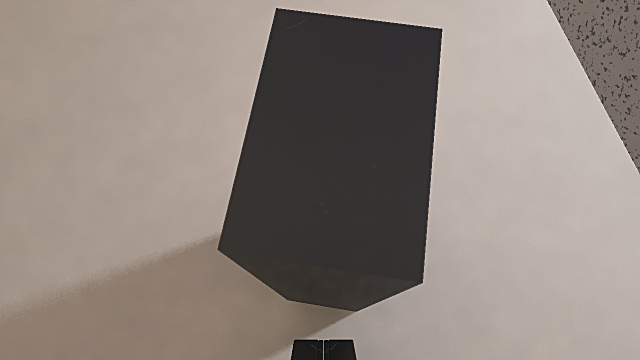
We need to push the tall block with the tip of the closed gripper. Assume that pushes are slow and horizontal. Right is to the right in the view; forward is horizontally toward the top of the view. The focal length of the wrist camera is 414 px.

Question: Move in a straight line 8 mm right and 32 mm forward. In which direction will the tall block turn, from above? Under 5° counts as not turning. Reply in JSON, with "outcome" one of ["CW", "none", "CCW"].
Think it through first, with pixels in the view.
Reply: The push goes from (323, 351) to (342, 268).
In the view, it goes mostly up.
The center of mass is at (332, 221). Projected to the push's height, it's at (329, 250).
The push's line passes right of the center of mass.
Pushing up, right of the center of mass, turns it counterclockwise.
Answer: {"outcome": "CCW"}
